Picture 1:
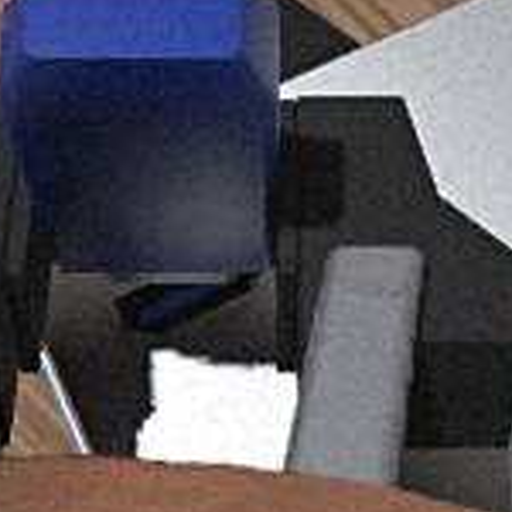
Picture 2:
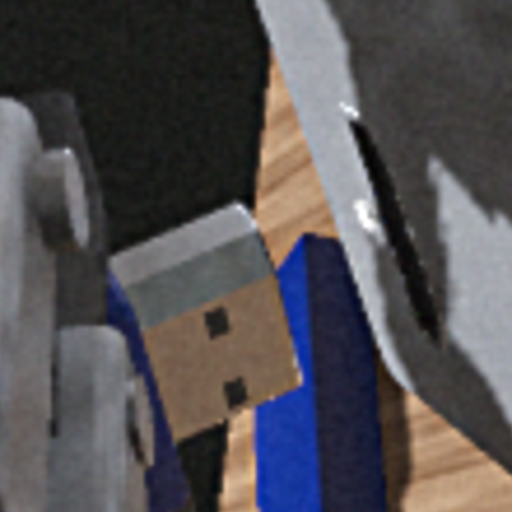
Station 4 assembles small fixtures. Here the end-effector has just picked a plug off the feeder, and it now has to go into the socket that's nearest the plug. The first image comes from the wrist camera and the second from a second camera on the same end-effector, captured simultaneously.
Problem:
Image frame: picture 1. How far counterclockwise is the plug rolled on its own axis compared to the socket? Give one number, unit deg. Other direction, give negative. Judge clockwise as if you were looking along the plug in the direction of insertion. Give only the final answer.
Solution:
-26

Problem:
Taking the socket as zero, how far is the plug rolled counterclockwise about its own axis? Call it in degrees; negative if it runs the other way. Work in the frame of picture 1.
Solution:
-26

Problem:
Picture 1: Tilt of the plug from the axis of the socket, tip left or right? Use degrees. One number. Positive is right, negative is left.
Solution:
0

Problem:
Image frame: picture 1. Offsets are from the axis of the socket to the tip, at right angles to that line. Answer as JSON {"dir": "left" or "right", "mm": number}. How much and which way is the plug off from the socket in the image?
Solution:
{"dir": "left", "mm": 2}
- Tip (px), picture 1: (171, 260)
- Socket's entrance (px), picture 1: (194, 289)
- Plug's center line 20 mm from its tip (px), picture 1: (159, 181)
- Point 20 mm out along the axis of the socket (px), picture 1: (186, 219)
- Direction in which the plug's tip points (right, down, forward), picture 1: [0.00, 0.45, 0.89]
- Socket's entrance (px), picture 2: (398, 232)
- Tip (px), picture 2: (276, 306)
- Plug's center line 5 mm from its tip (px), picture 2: (201, 339)
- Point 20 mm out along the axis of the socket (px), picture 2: (94, 365)
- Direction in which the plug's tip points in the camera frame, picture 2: [0.91, -0.38, 0.16]
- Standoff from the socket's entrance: 8 mm
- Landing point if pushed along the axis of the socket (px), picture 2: (400, 251)
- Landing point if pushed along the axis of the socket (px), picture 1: (175, 287)
